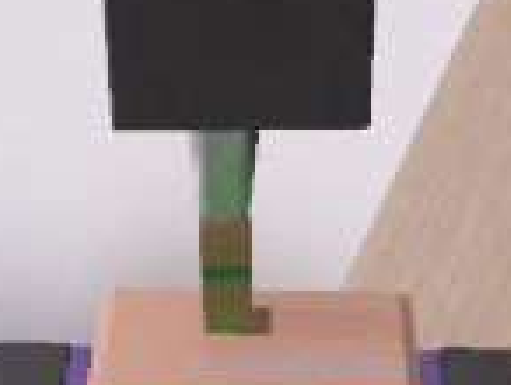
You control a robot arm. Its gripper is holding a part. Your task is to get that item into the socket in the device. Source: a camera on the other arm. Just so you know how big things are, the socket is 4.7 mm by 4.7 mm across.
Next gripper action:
Swing the part's back end 8 degrees farther from the camera, pivoting on its tip. Twist it 6 degrees clockwise, as seen from its back end. Shift the part 2 mm right. Then slide it straight in.
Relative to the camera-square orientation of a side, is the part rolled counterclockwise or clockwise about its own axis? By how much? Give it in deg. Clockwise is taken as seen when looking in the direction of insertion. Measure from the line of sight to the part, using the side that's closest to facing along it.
Unclear from this view: probably between 9 degrees clockwise and 24 degrees counterclockwise. I'd look again from closer, or from another side.
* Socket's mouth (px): [245, 319]
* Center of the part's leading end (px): [226, 317]
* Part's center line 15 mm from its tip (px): [224, 182]
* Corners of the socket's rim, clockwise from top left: [219, 304], [271, 305], [271, 333], [218, 333]
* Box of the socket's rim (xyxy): [218, 304, 271, 333]
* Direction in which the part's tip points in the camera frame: [-0.02, 0.76, 0.65]
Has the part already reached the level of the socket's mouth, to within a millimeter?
Yes
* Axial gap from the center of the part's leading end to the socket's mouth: 0 mm
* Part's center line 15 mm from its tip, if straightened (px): [227, 168]
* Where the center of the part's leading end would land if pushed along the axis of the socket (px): [226, 321]
